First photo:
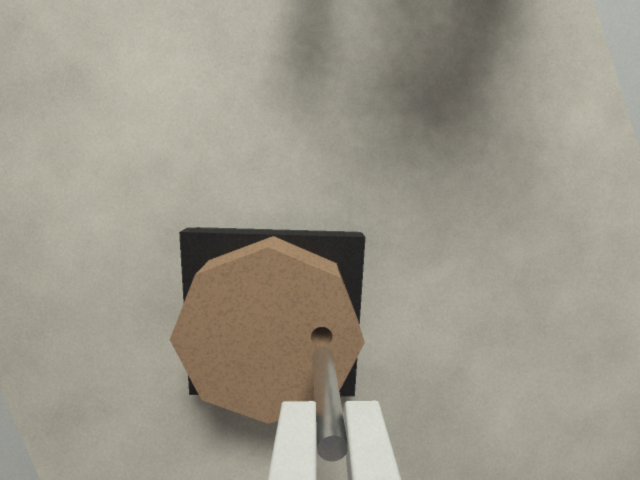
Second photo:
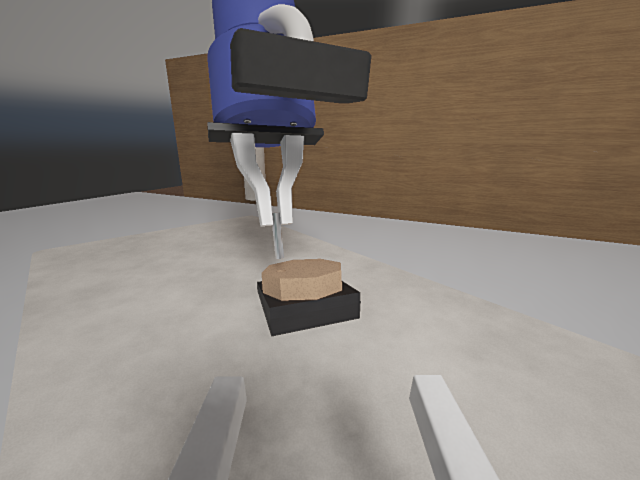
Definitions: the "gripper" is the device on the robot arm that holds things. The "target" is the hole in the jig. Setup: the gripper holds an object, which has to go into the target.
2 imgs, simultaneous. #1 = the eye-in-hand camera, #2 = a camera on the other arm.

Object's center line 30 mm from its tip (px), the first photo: (330, 428)
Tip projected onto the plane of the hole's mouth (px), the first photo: (321, 340)
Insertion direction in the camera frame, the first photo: [-0.03, -0.23, 0.97]
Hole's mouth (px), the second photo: (281, 270)
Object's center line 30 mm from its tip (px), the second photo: (276, 220)
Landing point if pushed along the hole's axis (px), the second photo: (280, 270)
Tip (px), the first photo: (322, 356)
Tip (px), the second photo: (279, 258)
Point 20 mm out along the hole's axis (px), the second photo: (279, 246)
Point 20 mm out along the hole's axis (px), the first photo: (324, 371)
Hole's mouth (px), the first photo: (321, 336)
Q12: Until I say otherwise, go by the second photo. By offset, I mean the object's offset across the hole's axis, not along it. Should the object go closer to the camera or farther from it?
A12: Closer
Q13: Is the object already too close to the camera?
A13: No
